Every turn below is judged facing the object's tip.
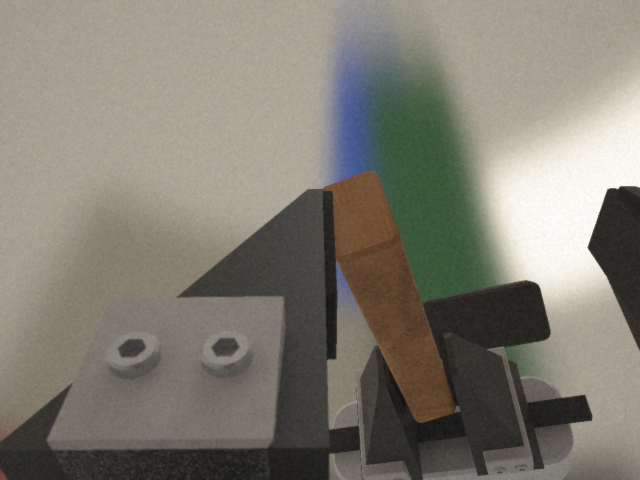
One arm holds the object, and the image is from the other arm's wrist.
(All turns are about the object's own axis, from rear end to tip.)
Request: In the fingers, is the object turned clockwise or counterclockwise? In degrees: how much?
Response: Counterclockwise, 9.1°
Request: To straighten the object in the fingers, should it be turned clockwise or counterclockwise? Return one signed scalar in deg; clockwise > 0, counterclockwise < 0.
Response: +9.1
